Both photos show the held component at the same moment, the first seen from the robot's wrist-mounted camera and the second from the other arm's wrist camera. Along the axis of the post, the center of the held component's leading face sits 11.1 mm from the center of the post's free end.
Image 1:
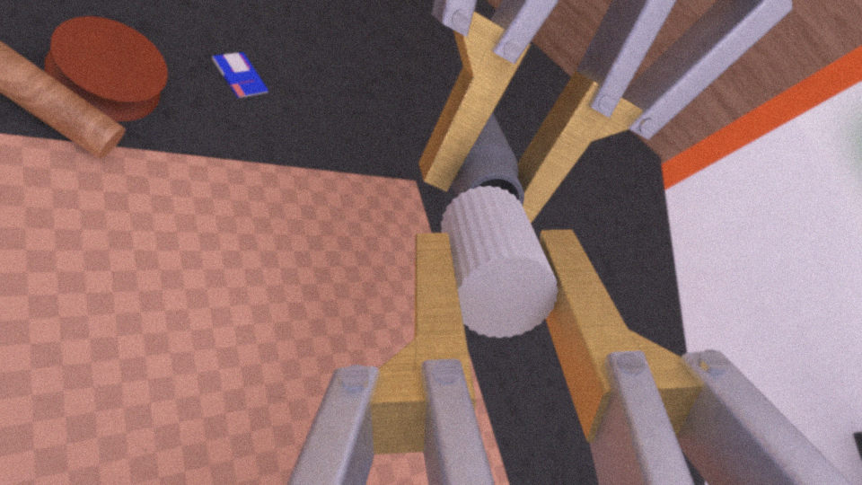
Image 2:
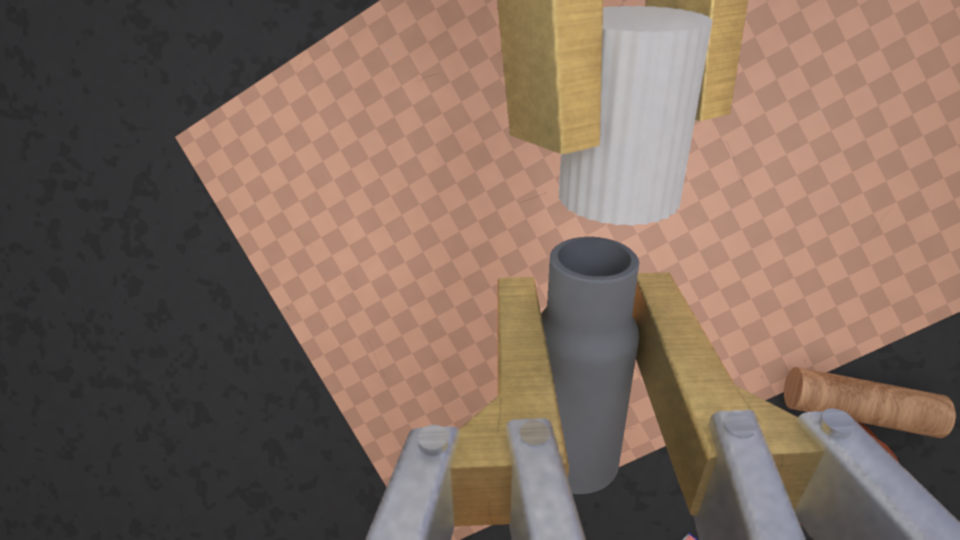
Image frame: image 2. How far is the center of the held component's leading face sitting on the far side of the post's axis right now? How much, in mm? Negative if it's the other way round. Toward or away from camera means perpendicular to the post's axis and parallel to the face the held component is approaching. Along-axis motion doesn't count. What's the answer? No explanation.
4
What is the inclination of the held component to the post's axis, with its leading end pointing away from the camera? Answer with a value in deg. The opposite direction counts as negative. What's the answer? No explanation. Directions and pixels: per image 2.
0
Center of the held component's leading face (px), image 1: (483, 223)
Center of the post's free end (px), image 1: (494, 201)
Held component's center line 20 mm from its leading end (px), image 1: (497, 268)
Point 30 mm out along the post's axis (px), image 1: (517, 262)
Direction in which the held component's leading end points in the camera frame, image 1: [-0.08, -0.54, 0.84]
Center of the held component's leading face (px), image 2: (618, 197)
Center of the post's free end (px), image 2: (594, 257)
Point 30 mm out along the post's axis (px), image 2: (609, 101)
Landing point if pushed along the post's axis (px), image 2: (612, 249)
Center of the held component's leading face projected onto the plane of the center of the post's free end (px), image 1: (476, 203)
